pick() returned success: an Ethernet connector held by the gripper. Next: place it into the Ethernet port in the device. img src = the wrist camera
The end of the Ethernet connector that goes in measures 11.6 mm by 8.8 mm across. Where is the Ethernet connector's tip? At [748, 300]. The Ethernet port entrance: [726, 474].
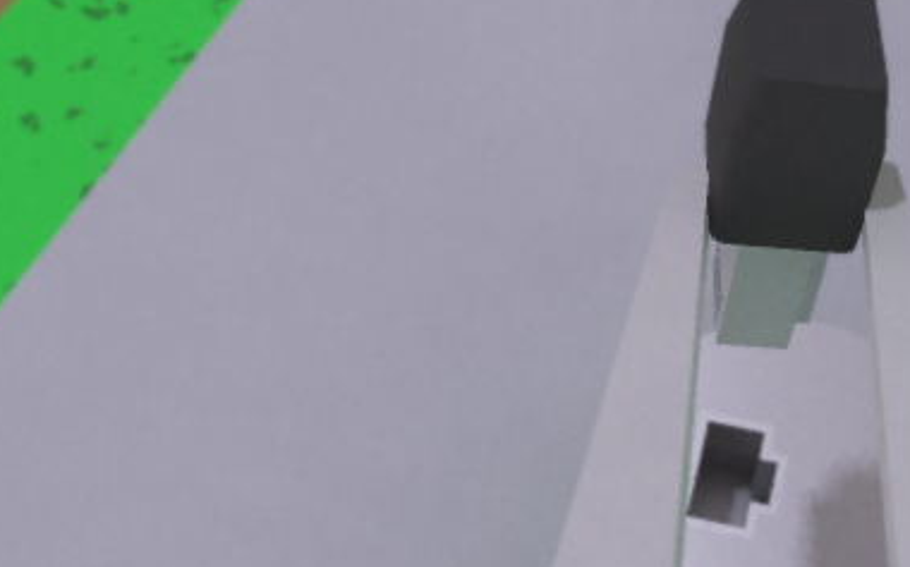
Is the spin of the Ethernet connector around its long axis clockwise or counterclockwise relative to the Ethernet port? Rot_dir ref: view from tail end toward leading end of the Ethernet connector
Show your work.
Across its leading end, its midline runs from [702, 297] to [794, 304]
Matched to the Ethernet port, that would run from [702, 290] to [794, 311]
So it's rolled about 12° counterclockwise
Answer: counterclockwise
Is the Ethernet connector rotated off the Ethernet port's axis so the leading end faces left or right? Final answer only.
left
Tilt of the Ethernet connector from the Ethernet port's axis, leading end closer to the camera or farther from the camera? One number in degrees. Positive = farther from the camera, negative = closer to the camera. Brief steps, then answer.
If it were straight, the Ethernet connector would be seen about 23° from end-on
It's seen about 43° from end-on
Its tail end leans 43 - 23 = 20° farther from the camera, so its leading end points closer to the camera
Answer: -20
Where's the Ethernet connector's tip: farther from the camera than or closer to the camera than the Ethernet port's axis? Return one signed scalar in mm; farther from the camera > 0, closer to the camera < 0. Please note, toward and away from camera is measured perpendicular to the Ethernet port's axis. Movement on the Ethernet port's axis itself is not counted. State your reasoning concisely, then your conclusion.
Leading end at [748, 300], Ethernet port at [726, 474]
Gap along the axis ≈ 45.2 mm
Pushed straight in, it lands at [719, 451]
Its miss has a component of 21.2 px farther from the camera
Scale that way ≈ 8.23 px/mm
Offset = 21.2 / 8.23 = 2.6 mm
Answer: 2.6
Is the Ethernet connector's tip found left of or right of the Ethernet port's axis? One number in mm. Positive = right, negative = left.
-1.3
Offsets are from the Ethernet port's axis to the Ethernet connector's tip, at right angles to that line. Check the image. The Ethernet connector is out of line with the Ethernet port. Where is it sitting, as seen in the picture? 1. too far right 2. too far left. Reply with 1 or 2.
2
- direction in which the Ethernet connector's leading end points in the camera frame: [-0.18, 0.69, 0.70]
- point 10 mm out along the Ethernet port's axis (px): [731, 447]
